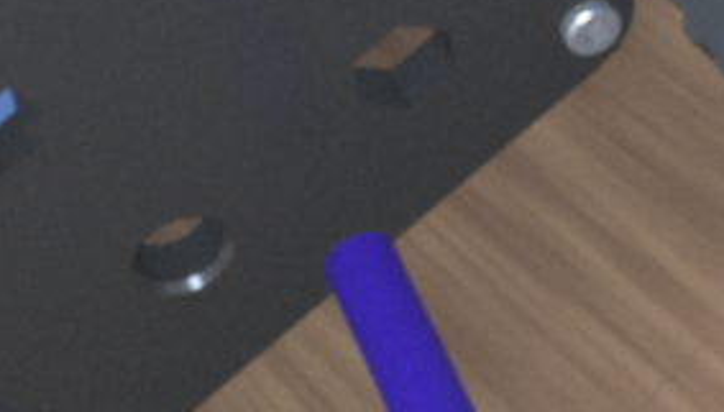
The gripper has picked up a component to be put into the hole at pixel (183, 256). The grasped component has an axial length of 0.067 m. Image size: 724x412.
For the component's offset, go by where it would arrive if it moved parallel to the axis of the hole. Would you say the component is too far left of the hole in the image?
No
